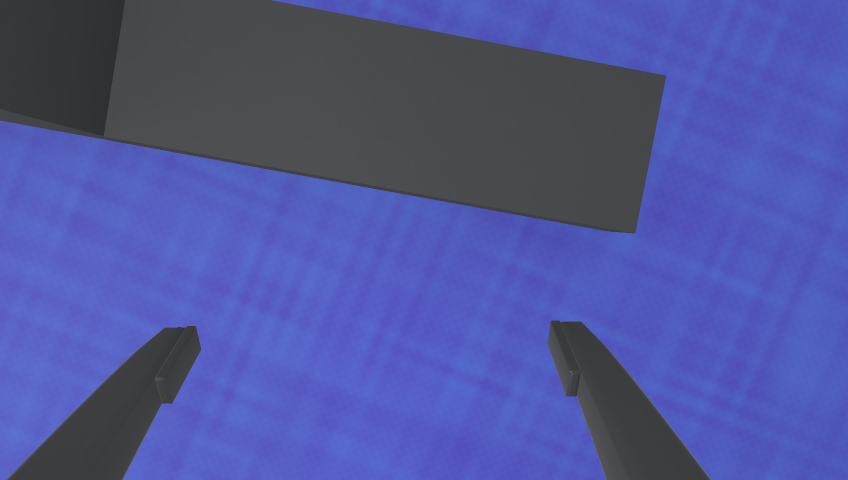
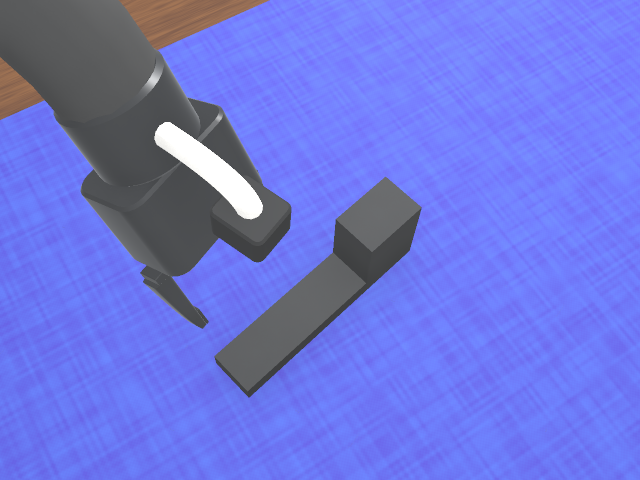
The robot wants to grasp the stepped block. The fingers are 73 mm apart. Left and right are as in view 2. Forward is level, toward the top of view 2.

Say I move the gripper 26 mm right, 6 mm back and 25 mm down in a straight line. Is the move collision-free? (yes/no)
no
